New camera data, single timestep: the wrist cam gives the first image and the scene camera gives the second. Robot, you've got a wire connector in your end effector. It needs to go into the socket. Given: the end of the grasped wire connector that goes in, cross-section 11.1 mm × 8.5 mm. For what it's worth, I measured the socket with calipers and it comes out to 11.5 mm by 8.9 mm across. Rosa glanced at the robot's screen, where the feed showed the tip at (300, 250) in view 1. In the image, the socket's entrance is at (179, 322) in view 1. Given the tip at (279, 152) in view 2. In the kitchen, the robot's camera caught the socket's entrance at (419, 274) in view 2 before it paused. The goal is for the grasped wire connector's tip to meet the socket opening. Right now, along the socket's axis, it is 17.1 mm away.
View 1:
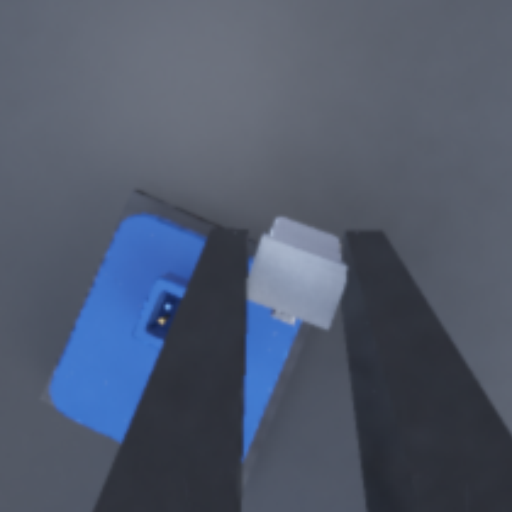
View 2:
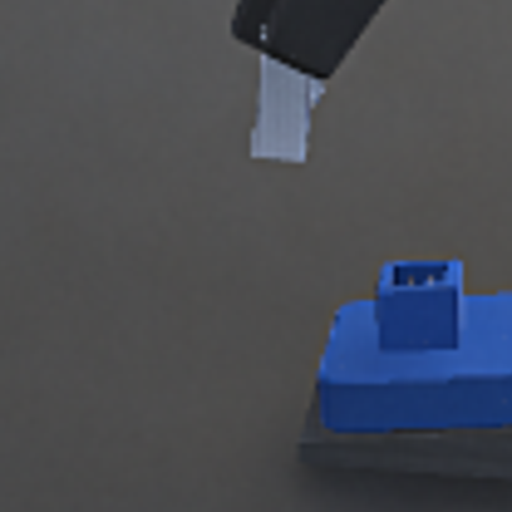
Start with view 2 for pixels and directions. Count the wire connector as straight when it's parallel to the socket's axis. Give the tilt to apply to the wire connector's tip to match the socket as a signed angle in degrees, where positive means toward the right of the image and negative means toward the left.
+10°

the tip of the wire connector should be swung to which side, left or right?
right

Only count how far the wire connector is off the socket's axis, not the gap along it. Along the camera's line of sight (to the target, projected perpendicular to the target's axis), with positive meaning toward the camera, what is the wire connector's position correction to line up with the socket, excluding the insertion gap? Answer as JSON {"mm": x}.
{"mm": 18.2}

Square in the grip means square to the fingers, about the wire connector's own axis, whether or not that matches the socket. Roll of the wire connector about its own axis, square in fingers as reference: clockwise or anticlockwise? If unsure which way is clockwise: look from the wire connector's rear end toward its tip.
clockwise

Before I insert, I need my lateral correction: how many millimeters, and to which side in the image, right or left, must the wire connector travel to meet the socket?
21.0 mm, right

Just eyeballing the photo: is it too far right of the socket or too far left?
It's too far left.
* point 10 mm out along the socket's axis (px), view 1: (168, 331)
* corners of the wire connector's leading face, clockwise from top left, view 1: (277, 214), (340, 237), (323, 285), (260, 262)
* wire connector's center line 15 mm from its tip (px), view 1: (297, 272)
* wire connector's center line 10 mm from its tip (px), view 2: (285, 93)
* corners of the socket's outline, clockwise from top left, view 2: (394, 265), (448, 262), (444, 283), (388, 285)
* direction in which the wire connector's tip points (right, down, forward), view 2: [-0.13, 0.97, 0.23]
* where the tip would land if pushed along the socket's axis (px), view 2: (287, 252)
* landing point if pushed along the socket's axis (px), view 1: (300, 245)
